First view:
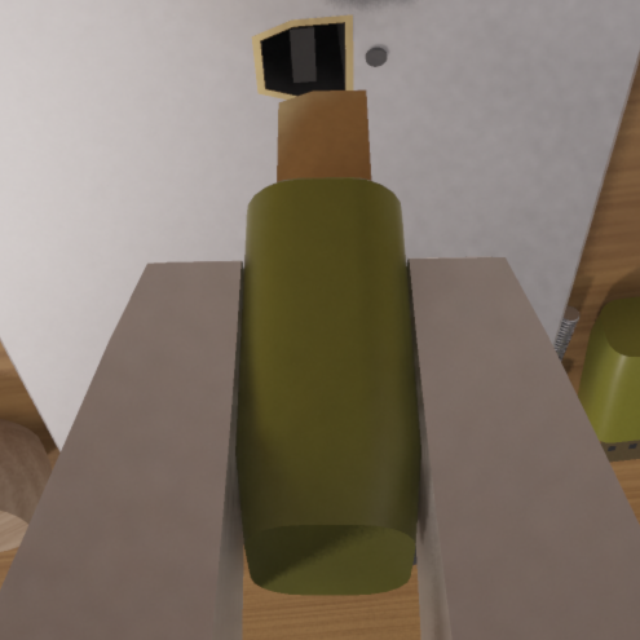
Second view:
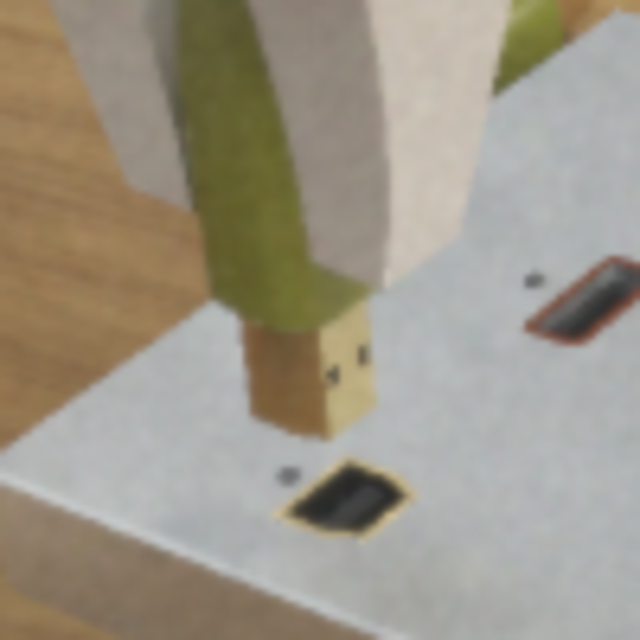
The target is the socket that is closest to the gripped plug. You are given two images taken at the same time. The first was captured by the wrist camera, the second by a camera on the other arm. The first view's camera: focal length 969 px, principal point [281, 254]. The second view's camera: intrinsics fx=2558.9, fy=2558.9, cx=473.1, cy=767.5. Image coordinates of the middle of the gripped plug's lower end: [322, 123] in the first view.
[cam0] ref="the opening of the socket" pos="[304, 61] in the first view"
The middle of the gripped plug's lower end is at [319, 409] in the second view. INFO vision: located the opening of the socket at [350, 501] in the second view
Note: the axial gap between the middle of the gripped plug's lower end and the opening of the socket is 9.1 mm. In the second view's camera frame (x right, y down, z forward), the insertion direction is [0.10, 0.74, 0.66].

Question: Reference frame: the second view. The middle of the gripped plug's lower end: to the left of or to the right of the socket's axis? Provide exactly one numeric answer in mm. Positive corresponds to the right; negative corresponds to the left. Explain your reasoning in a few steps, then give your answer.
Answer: Tip at [319, 409], socket at [350, 501]
Gap along the axis ≈ 9.1 mm
Pushed straight in, it lands at [335, 502]
Its miss has a component of 15.9 px to the left
Scale that way ≈ 12.27 px/mm
Offset = 15.9 / 12.27 = 1.3 mm
=> -1.3
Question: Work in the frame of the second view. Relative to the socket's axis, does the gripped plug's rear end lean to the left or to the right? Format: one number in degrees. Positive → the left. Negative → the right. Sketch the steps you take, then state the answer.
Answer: Tip at [319, 409]
20 mm back along its center line: [295, 188]
If it were straight, that would be at [281, 184]
The difference has a component of 12.9 px to the right
At about 13.54 px/mm, that's 12.9 / 13.54 = 1.0 mm
Its rear end leans asin(1.0 / 20) = 3° that way, so its tip points to the left
=> -3
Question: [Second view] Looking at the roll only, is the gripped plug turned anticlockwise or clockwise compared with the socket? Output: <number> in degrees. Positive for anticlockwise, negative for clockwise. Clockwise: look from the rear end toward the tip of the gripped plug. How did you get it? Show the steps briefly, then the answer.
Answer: Across its tip, its midline runs from [284, 394] to [354, 425]
Matched to the socket, that would run from [284, 394] to [355, 425]
So it's rolled about 1° clockwise
=> -1
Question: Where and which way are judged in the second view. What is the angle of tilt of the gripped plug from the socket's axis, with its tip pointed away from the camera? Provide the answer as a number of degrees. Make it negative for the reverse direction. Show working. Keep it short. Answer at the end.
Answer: If it were straight, the gripped plug would be seen about 57° from end-on
It's seen about 54° from end-on
Its rear end leans 57 - 54 = 3° nearer to the camera, so its tip points further from the camera
=> 3
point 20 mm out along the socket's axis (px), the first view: [321, 228]
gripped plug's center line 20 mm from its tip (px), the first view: [325, 317]
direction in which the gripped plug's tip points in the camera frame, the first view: [0.01, -0.79, 0.61]
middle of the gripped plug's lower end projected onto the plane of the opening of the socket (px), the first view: [314, 54]
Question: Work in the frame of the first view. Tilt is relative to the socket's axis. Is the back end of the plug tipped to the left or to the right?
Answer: left
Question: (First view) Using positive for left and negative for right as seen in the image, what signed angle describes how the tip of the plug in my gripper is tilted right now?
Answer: -4°
